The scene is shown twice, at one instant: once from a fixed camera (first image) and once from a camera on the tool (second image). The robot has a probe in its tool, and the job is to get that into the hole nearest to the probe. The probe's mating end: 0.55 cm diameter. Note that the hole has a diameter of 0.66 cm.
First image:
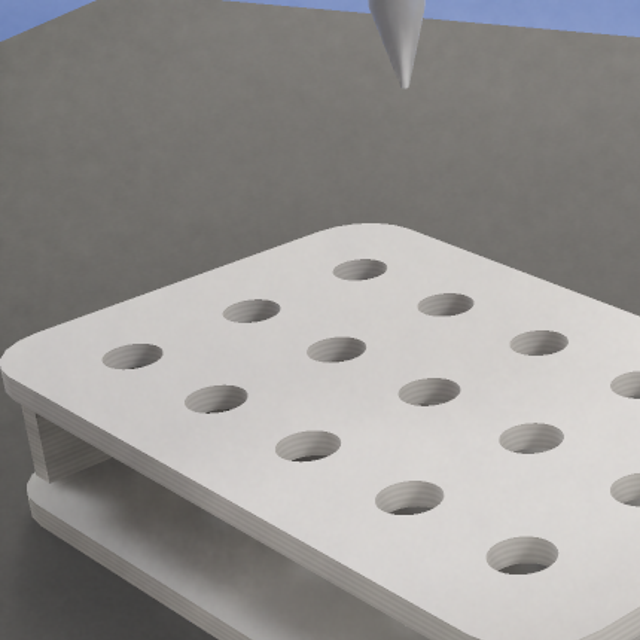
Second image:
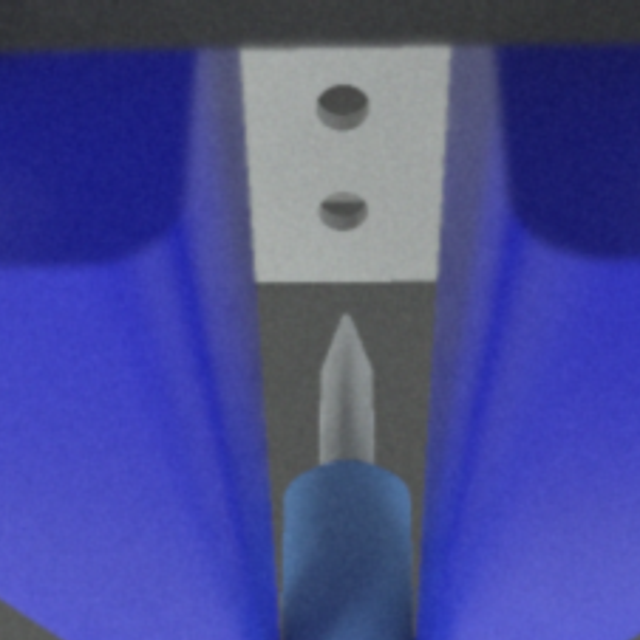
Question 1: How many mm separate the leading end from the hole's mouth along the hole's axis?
33 mm
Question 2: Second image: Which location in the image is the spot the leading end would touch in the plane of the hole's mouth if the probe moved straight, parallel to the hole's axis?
(345, 113)
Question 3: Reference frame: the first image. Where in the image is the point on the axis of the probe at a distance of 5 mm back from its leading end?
(400, 37)
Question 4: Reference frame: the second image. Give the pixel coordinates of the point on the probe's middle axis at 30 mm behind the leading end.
(347, 543)
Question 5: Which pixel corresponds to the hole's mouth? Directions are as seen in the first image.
(429, 391)
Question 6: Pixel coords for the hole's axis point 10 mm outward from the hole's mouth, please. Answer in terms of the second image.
(343, 164)
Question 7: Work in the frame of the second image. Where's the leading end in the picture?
(346, 317)
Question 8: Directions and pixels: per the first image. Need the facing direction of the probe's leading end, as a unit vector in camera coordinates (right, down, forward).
[0.02, 0.88, 0.47]
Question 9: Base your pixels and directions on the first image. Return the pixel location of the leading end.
(404, 87)
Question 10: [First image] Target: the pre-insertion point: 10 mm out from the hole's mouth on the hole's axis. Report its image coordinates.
(421, 306)
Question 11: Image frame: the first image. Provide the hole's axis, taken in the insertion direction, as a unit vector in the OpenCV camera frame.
[0.02, 0.88, 0.47]
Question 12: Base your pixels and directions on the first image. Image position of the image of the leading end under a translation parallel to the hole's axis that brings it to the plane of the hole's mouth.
(433, 388)
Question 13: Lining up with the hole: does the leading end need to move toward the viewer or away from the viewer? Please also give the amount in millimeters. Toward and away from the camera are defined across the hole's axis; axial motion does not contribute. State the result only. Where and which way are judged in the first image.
toward, 1 mm
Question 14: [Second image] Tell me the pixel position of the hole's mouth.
(342, 108)
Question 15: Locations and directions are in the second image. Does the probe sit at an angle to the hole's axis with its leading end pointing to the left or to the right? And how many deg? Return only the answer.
0°
